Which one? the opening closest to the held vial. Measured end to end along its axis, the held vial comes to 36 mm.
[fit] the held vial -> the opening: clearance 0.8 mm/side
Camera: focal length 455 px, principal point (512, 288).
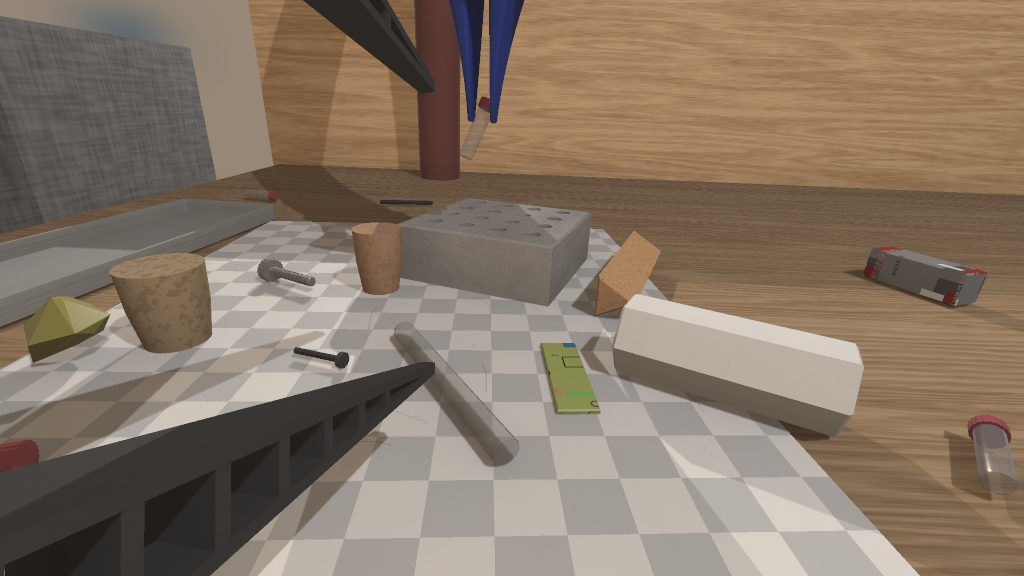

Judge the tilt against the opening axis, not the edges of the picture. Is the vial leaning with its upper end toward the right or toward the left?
Its upper end is leaning toward the right.
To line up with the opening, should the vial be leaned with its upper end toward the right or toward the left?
Its upper end should be leaned toward the left.
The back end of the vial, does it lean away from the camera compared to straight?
Yes
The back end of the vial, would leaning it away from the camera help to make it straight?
No
